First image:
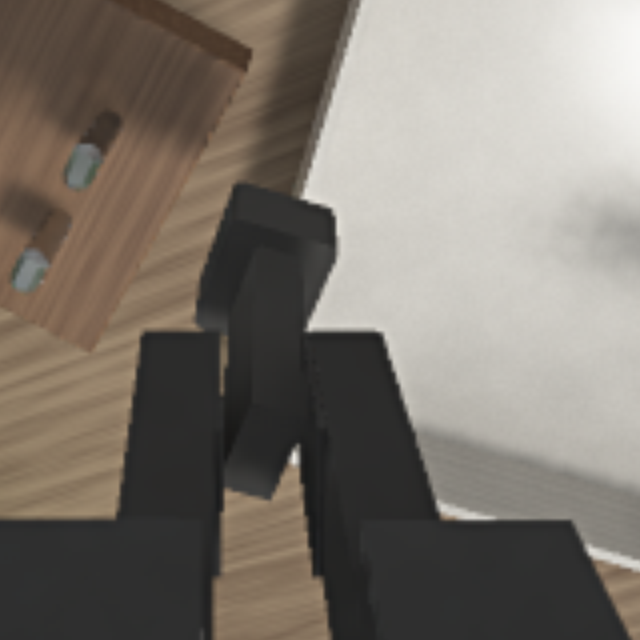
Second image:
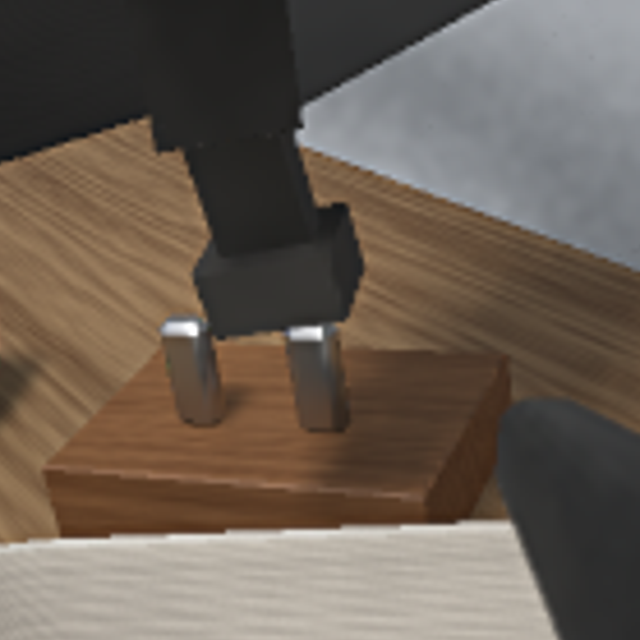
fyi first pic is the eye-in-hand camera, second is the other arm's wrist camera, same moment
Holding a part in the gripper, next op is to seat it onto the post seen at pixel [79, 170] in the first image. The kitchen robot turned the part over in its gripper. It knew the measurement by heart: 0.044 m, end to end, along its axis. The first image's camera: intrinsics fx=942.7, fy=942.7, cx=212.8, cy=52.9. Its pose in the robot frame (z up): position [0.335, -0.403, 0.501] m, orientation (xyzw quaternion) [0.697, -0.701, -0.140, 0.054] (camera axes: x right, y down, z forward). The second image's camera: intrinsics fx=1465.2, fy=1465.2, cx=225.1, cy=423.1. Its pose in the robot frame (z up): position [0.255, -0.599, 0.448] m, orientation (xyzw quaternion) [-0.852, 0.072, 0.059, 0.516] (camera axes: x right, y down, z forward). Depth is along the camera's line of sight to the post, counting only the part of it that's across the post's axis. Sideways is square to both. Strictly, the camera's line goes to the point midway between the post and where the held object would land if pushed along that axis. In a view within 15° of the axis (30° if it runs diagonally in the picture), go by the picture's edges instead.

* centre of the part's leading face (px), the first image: (265, 246)
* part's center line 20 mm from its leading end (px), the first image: (263, 326)
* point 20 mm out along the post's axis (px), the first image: (49, 216)
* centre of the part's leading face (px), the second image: (290, 303)
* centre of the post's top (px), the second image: (308, 322)
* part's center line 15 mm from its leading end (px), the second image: (262, 215)
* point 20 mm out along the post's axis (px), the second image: (291, 219)
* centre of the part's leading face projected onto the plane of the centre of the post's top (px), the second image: (310, 419)
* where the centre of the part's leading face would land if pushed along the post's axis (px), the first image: (272, 195)
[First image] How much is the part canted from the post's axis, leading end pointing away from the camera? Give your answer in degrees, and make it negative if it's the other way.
-6
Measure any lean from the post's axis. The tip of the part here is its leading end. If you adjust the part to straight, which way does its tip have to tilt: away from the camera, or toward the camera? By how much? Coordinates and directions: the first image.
Away from the camera, 6 degrees
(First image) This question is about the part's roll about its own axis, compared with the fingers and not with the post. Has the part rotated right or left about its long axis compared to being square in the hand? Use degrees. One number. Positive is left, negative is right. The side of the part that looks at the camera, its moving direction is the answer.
-17
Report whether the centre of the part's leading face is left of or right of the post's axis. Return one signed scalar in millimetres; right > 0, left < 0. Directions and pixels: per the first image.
35.4
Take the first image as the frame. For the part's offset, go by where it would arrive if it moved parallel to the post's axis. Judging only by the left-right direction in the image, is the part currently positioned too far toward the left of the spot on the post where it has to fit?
No
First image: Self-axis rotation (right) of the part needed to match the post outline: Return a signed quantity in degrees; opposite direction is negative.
10
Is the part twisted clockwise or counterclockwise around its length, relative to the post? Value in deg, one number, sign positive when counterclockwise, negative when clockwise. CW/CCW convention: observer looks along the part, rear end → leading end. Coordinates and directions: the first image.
10
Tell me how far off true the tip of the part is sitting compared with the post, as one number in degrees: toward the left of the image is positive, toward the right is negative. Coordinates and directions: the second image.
-7°
